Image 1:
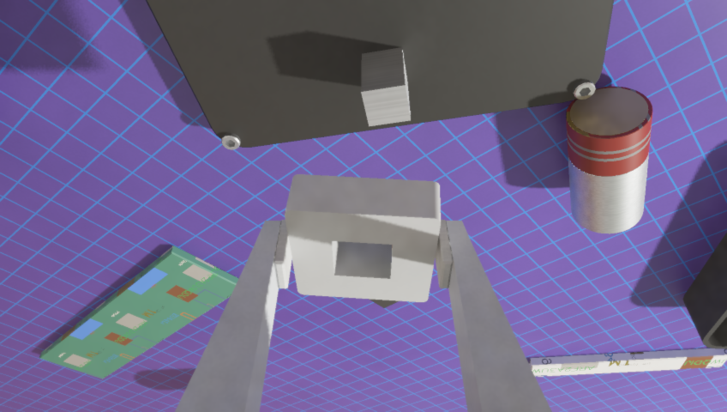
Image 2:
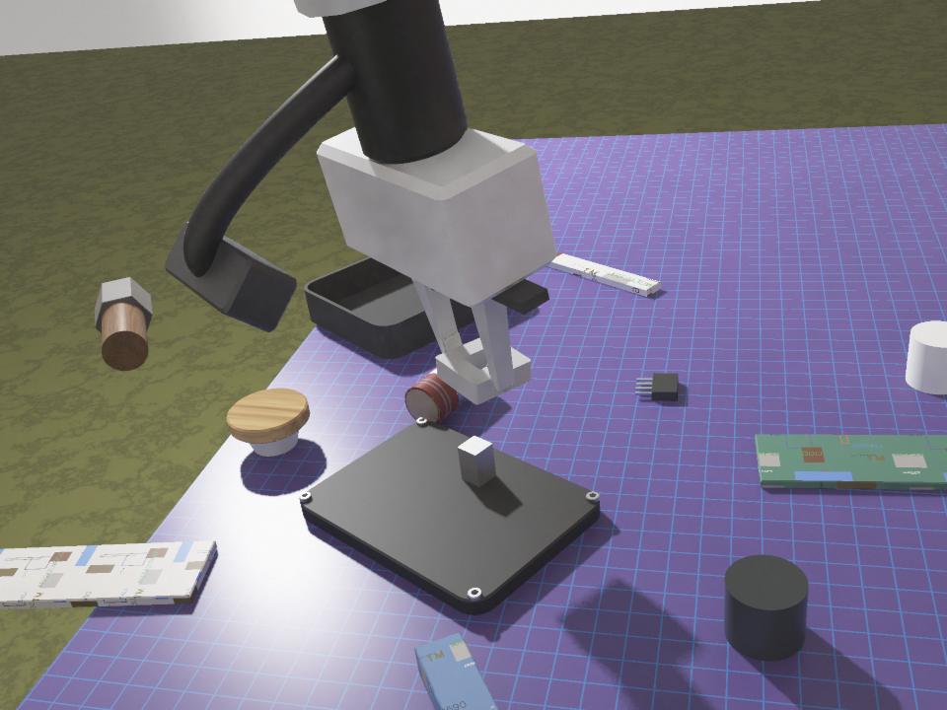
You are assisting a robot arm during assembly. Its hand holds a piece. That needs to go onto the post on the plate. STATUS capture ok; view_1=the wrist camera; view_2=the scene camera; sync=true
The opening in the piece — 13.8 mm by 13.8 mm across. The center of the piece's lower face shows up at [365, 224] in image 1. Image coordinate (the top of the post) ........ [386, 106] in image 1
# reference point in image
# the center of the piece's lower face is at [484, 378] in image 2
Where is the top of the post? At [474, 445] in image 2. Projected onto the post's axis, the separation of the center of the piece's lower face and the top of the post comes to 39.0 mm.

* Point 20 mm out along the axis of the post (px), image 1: [388, 152]
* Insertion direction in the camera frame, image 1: [0.01, -0.74, 0.67]
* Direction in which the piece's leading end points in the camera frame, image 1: [0.07, -0.75, 0.66]
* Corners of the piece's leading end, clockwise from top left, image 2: [436, 376], [490, 352], [532, 380], [476, 405]
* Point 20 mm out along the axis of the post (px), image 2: [470, 411]
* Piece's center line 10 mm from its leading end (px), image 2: [482, 360]
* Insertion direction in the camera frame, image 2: [0.11, 0.87, 0.48]
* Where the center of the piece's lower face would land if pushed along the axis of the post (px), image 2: [492, 444]
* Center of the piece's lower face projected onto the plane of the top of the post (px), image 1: [366, 124]

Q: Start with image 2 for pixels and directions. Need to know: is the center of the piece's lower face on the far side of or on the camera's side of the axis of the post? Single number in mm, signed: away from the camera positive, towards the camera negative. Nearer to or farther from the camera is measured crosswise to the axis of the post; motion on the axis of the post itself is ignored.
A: -1.5

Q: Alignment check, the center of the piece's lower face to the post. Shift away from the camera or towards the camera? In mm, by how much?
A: Away, 1.5 mm

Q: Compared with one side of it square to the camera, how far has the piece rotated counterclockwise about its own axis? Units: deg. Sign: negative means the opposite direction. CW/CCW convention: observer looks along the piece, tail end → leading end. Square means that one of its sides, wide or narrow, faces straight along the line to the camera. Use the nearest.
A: 35

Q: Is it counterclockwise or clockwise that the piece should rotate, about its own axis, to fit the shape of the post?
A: Counterclockwise

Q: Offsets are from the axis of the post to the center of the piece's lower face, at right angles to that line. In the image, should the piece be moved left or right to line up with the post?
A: Left

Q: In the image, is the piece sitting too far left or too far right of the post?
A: Right

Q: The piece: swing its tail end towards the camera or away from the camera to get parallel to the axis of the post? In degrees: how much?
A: Away, 3°

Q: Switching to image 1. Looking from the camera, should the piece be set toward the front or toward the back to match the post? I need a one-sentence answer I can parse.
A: It should be set toward the front.

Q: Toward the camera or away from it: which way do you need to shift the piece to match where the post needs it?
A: Toward
